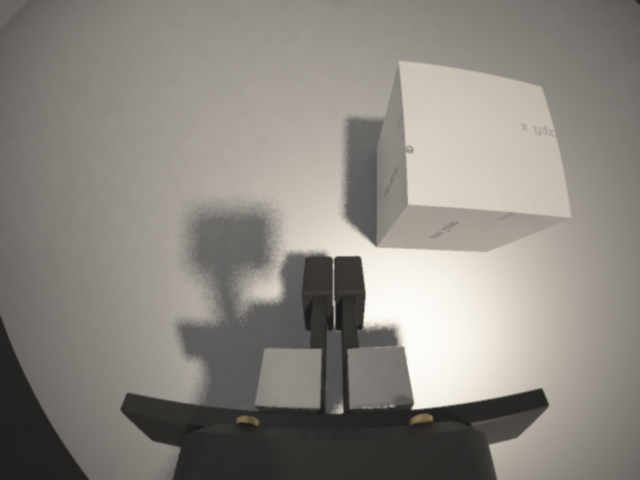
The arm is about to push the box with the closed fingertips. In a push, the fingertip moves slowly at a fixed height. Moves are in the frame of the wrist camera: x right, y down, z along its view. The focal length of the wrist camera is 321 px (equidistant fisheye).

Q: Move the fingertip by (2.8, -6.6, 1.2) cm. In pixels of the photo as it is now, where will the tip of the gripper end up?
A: (398, 114)

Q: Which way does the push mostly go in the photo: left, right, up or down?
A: up

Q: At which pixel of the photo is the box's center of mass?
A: (455, 173)

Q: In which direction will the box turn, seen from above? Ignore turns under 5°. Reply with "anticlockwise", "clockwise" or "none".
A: clockwise
